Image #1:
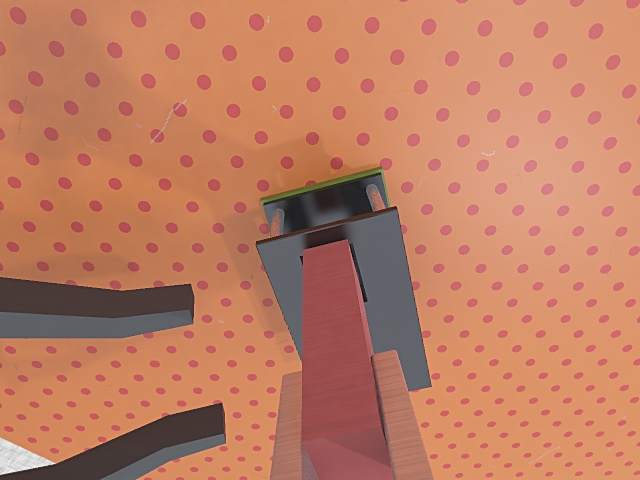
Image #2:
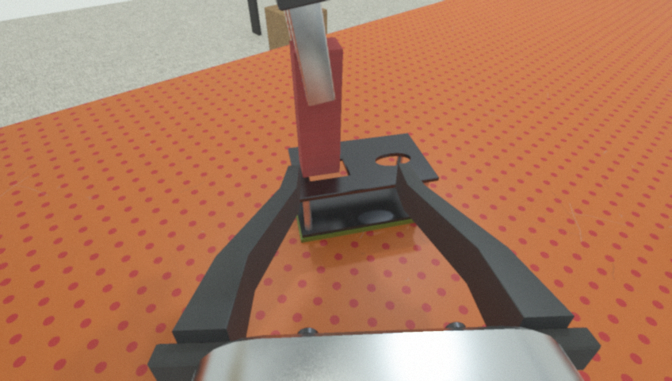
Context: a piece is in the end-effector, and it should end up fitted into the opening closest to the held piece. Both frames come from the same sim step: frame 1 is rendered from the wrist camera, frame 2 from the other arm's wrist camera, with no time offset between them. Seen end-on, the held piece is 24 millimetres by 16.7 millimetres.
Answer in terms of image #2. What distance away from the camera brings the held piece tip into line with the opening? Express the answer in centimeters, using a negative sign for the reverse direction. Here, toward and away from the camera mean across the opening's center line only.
0.1
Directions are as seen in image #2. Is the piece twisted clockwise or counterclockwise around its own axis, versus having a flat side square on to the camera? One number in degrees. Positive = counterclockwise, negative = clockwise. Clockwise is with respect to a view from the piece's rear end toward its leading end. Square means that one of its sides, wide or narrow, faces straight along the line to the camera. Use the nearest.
10
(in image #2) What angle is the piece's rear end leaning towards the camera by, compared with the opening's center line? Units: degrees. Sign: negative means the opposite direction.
0
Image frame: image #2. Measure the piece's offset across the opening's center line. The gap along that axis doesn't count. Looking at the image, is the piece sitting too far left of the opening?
Yes
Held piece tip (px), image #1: (333, 271)
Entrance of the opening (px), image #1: (334, 279)
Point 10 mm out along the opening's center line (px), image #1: (336, 295)
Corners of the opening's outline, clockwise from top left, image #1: (302, 257), (350, 246), (365, 300), (320, 310)
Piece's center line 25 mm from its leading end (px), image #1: (337, 313)
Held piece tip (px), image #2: (319, 166)
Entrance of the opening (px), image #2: (326, 168)
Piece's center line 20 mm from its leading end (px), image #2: (318, 142)
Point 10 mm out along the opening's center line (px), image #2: (326, 156)
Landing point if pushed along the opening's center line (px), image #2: (319, 169)
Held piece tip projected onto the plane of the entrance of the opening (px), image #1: (332, 268)
